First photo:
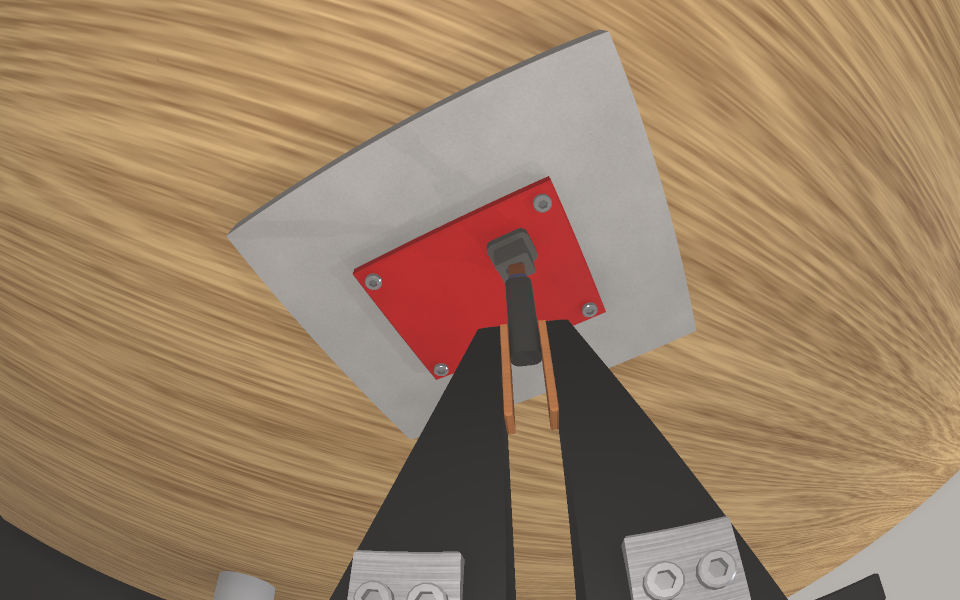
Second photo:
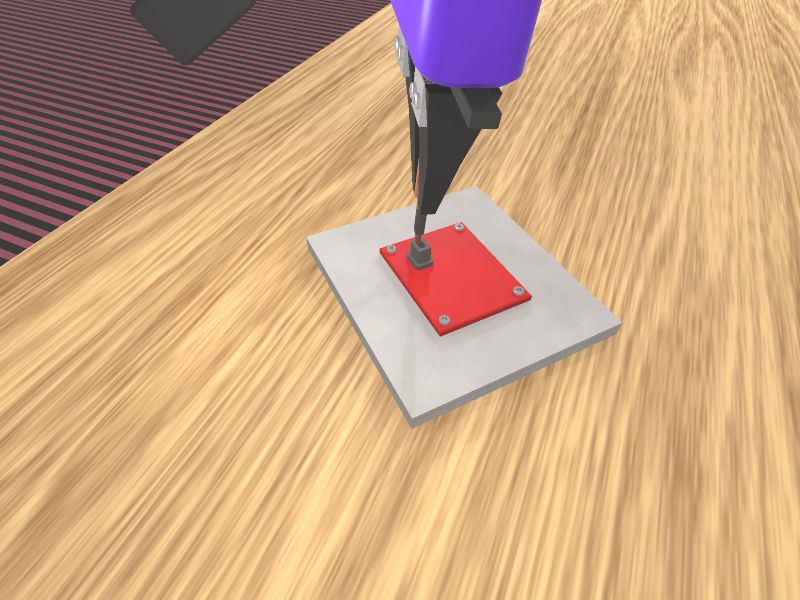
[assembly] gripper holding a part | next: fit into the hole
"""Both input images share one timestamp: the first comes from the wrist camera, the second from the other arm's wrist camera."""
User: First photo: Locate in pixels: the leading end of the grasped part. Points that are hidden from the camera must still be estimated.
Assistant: (516, 267)
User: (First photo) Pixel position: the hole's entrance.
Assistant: (516, 269)
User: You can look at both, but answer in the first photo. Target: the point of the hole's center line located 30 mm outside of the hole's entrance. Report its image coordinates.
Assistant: (529, 332)
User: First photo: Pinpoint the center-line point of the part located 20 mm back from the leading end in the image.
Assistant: (521, 311)
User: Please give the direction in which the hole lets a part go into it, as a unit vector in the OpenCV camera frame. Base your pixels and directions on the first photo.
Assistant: [-0.04, -0.58, 0.82]
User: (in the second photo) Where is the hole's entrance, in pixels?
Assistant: (420, 244)
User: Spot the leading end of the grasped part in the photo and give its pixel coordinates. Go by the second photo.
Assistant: (417, 241)
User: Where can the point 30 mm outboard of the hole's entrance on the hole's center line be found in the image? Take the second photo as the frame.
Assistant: (423, 200)
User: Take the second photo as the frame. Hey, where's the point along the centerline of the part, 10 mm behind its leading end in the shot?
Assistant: (419, 228)
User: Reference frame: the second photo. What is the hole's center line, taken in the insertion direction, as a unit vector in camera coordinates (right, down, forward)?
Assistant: [-0.01, 0.68, 0.73]
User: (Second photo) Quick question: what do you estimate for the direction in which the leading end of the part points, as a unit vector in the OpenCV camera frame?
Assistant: [-0.08, 0.64, 0.76]
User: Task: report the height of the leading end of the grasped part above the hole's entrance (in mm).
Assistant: 2
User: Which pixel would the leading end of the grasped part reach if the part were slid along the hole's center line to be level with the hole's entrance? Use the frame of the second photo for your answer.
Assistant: (417, 244)
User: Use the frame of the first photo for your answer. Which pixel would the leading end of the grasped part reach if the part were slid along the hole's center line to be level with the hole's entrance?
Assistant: (515, 263)
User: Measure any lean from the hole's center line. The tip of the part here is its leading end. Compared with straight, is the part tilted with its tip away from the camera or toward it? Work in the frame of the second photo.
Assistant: It's tilted with its tip away from the camera.
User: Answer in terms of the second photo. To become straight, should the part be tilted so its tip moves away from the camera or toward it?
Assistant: It should be tilted so its tip moves toward the camera.
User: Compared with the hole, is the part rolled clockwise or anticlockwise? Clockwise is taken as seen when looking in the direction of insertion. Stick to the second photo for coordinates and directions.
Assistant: clockwise
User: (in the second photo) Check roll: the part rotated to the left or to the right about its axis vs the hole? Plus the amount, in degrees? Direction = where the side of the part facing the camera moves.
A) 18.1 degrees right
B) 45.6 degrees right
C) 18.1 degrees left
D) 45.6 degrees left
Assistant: C
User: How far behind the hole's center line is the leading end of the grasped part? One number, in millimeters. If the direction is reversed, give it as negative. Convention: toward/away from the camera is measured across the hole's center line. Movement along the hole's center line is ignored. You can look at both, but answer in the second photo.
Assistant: 0
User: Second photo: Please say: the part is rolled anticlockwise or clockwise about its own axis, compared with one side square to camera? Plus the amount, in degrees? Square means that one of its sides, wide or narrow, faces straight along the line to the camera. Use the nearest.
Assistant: Unclear from this view: probably between 14.0 degrees clockwise and 23.0 degrees anticlockwise. I'd look again from closer, or from another side.
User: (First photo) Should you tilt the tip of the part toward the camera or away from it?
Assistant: away
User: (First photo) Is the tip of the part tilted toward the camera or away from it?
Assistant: toward
